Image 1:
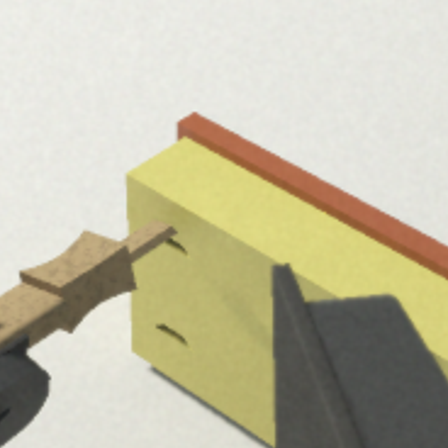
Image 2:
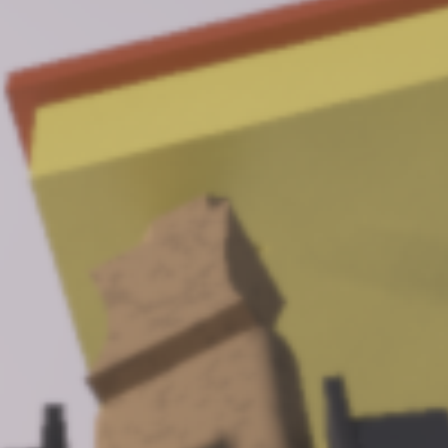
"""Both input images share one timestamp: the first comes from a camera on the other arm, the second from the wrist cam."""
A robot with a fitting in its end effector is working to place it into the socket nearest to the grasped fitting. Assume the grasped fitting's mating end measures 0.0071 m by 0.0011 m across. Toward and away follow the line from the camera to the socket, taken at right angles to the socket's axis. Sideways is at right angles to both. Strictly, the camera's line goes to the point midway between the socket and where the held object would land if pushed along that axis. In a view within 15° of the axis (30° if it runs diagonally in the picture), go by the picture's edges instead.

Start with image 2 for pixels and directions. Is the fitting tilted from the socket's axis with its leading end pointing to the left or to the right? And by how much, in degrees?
0 degrees
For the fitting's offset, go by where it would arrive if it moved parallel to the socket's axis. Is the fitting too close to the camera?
Yes.
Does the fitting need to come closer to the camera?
No.
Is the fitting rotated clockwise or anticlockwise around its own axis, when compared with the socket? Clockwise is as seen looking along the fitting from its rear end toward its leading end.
Anticlockwise
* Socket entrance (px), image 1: [171, 243]
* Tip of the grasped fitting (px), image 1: [163, 225]
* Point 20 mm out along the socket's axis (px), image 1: [83, 301]
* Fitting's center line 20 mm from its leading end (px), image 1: [74, 283]
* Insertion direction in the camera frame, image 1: [0.69, -0.37, 0.62]
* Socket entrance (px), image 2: [203, 254]
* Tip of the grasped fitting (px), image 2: [182, 213]
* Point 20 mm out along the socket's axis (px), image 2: [217, 389]
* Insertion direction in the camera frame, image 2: [-0.13, -0.33, 0.94]
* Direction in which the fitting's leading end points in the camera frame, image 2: [-0.13, -0.33, 0.94]
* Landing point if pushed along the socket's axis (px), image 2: [181, 206]
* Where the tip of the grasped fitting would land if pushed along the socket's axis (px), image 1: [168, 221]
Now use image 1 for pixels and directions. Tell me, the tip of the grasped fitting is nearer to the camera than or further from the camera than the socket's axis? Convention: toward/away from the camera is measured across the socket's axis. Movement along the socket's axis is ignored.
Nearer
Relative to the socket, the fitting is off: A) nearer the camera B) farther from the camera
A
